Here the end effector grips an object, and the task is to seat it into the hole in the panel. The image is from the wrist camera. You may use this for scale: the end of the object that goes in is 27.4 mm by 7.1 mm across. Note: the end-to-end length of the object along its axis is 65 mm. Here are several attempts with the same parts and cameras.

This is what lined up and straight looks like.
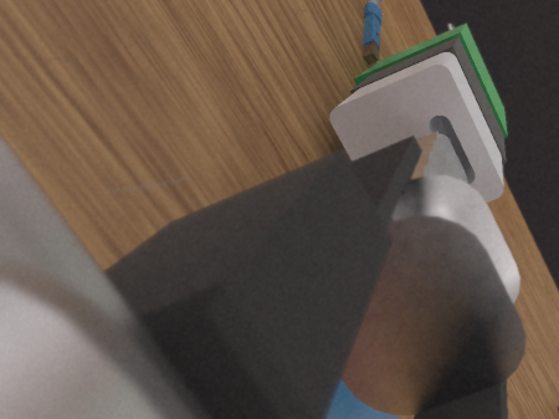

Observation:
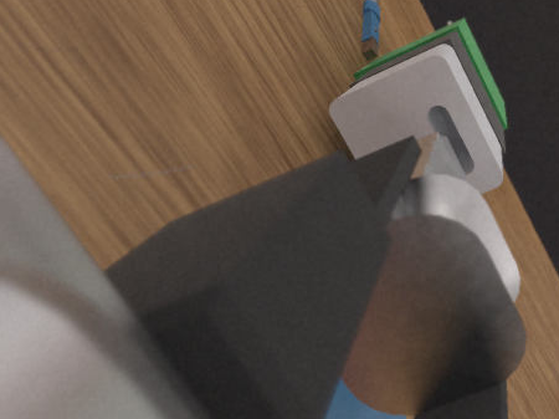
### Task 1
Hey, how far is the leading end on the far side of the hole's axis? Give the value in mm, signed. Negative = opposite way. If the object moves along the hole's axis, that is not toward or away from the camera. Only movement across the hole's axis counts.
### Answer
+3.1
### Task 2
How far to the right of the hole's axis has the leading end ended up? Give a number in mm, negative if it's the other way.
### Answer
+1.1
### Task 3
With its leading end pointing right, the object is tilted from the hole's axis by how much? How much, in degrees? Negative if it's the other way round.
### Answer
0
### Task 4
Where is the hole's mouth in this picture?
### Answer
(451, 141)
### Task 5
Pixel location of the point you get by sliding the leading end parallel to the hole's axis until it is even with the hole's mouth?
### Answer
(452, 149)
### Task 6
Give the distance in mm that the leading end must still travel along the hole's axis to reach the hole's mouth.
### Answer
7.8 mm

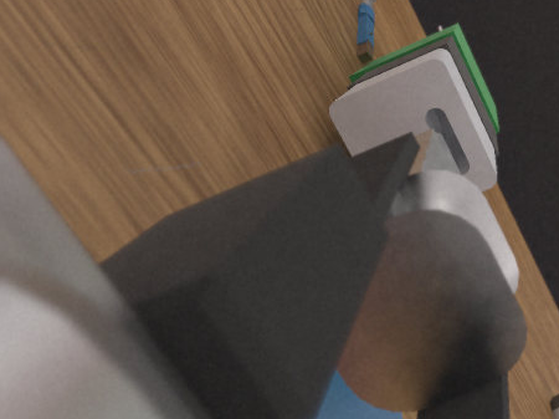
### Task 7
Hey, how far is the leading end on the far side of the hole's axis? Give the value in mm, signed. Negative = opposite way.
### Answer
+0.2
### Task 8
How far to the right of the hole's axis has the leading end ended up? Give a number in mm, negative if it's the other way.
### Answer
0.0
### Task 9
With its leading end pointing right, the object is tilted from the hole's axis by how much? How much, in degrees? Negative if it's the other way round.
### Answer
0
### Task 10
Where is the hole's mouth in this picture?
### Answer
(447, 142)
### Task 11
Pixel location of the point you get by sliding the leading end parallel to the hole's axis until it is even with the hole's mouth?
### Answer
(447, 143)
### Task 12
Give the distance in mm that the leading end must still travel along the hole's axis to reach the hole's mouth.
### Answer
12.0 mm

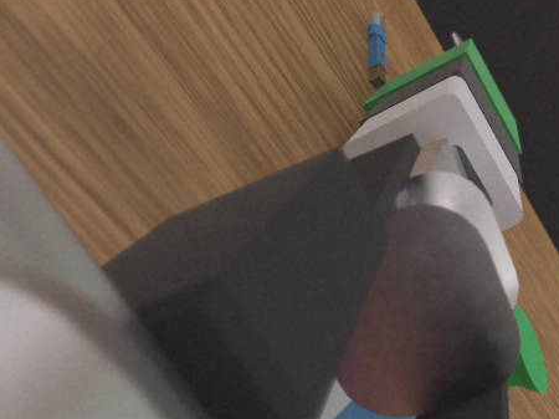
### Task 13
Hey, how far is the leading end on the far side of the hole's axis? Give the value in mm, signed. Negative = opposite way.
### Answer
-3.6
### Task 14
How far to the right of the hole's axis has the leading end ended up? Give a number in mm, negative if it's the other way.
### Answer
-4.0
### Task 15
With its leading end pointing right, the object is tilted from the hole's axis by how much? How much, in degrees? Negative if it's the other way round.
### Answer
+3
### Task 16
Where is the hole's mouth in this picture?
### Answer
(467, 179)
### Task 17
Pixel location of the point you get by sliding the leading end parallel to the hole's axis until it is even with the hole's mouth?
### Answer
(457, 168)
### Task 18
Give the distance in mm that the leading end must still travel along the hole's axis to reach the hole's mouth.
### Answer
1.0 mm

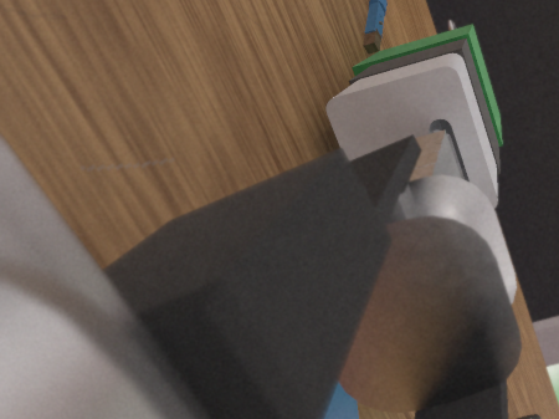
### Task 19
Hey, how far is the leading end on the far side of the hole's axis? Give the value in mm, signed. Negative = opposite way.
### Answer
-0.1
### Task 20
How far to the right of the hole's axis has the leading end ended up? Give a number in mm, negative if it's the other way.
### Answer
+0.2
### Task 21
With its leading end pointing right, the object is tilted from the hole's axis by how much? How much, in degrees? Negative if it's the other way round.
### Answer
0
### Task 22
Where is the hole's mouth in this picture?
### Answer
(449, 157)
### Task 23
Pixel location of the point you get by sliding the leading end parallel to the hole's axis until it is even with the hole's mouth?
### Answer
(450, 157)
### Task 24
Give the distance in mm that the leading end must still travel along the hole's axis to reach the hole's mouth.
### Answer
0.2 mm

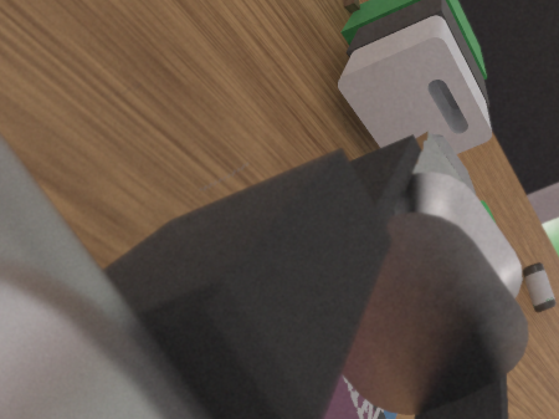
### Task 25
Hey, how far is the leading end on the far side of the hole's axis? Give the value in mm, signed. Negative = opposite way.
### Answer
-0.3
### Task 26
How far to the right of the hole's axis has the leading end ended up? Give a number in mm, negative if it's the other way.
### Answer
-0.1
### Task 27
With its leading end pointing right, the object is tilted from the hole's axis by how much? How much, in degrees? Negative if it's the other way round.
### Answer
+6
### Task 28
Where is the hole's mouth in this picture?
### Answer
(448, 107)
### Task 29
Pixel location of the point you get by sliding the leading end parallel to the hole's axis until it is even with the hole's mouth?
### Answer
(448, 107)
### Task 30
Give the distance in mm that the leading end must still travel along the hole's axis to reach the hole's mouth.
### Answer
31.9 mm

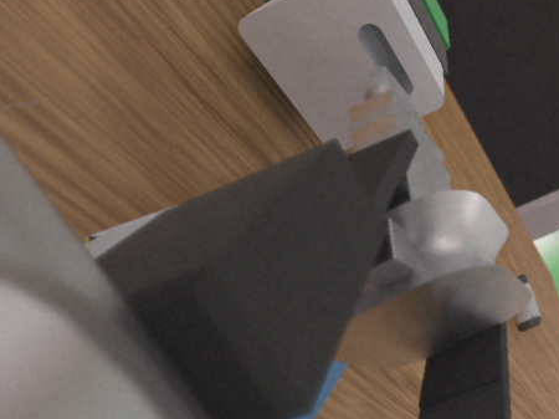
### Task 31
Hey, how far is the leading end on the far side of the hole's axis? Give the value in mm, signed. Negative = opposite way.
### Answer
+2.1
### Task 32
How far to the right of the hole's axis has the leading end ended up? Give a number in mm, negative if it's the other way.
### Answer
+3.2
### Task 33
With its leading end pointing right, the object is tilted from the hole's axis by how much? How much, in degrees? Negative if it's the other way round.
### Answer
-15
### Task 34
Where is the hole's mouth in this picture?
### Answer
(386, 62)
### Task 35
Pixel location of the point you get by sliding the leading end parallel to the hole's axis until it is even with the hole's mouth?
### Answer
(395, 70)
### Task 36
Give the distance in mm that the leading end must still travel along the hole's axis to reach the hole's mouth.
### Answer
12.0 mm

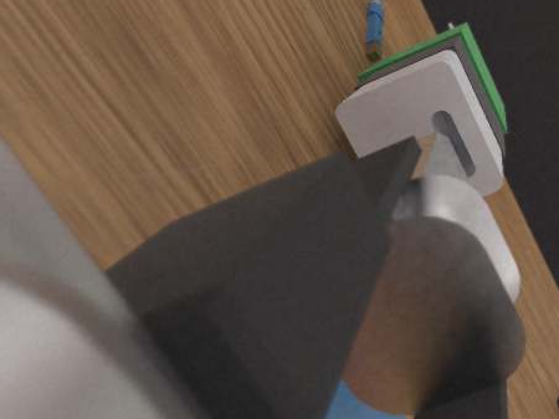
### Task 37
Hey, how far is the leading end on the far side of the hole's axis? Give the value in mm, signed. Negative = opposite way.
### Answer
-0.1
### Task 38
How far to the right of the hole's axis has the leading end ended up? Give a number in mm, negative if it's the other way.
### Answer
0.0
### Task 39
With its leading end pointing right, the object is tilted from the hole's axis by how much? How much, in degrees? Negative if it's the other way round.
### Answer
0
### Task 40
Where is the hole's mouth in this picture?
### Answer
(453, 145)
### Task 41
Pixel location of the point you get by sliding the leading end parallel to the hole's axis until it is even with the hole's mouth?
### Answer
(453, 145)
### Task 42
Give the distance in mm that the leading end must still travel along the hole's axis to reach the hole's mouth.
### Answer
11.2 mm
